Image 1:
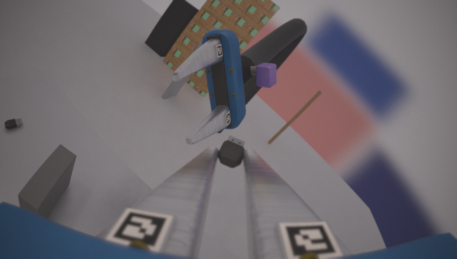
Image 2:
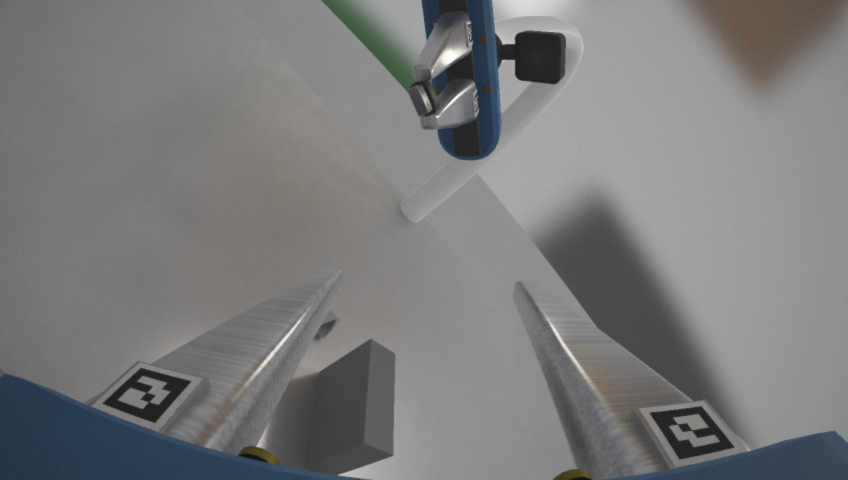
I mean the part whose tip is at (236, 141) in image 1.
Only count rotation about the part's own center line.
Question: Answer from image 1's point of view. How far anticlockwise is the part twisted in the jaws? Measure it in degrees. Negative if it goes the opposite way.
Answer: -18.0
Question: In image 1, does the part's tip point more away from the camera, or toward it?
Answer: away
